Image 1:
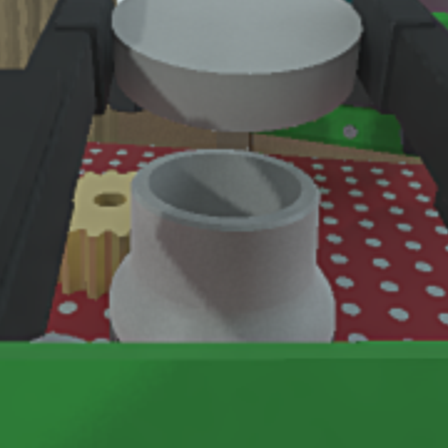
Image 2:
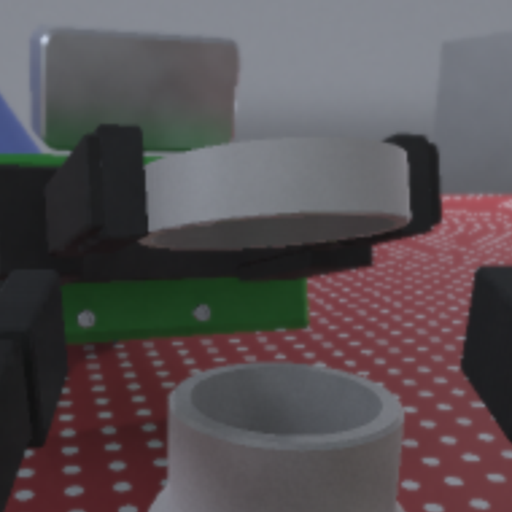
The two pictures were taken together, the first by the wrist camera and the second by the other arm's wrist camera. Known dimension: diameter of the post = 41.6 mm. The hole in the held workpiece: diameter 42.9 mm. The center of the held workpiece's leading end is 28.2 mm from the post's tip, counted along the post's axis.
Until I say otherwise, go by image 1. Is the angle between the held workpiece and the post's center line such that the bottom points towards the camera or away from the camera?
away

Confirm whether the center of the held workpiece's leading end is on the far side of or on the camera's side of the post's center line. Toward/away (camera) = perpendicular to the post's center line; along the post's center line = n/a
camera's side

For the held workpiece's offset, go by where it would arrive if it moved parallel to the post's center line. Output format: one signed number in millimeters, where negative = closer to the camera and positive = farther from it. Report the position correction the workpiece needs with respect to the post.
7

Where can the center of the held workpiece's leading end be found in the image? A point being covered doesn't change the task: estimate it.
(232, 64)

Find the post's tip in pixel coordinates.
(224, 181)

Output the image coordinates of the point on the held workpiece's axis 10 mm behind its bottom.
(233, 19)

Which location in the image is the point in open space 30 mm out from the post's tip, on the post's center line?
(227, 49)

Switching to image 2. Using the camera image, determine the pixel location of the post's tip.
(284, 397)

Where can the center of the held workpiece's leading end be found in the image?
(271, 234)

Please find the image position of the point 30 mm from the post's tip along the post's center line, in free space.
(292, 230)

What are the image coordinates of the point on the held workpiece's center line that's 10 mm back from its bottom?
(268, 178)

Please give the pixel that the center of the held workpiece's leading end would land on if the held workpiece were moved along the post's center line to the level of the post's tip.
(265, 383)

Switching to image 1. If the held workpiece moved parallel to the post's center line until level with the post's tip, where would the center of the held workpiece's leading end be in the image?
(228, 196)

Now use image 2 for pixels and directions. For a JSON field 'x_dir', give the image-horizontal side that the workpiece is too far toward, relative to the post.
left

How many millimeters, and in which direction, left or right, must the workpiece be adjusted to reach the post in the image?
4 mm, right
